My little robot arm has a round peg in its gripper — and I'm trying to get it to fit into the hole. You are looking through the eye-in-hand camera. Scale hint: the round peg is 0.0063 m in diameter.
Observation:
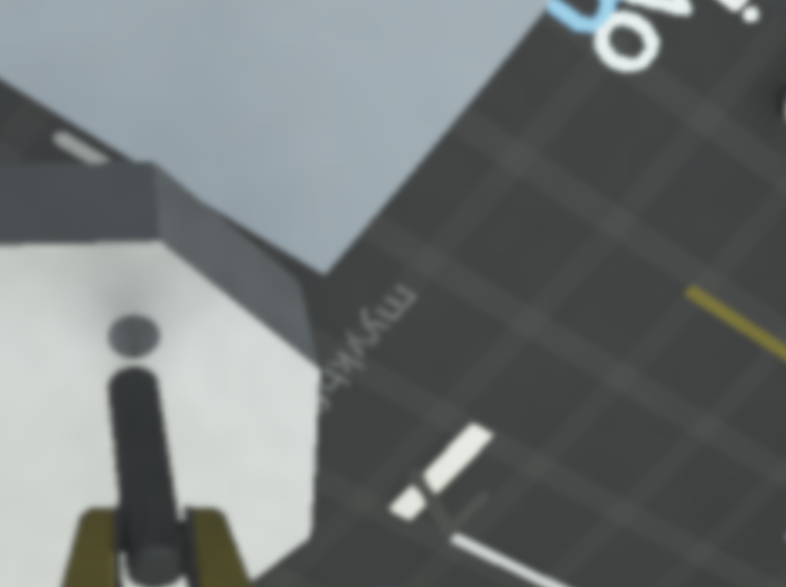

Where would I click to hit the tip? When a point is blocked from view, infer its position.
(132, 383)
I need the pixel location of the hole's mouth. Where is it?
(133, 336)
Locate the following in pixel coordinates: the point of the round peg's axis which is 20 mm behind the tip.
(146, 490)
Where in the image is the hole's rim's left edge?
(106, 338)
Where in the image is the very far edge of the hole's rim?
(134, 358)
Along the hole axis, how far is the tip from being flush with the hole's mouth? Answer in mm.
5.1 mm
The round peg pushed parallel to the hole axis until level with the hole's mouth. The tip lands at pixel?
(131, 358)
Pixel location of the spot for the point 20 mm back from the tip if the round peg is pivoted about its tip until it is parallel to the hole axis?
(137, 488)
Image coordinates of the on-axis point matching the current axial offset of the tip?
(134, 360)
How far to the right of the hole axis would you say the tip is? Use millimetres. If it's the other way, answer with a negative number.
-0.4
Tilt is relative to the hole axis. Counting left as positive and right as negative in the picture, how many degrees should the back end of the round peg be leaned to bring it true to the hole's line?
3°
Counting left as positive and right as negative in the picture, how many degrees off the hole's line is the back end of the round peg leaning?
-3°
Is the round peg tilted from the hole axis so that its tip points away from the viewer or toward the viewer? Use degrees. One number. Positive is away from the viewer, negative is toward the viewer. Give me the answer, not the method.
-1
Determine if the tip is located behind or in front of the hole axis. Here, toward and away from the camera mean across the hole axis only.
Behind
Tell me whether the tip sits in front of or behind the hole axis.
Behind
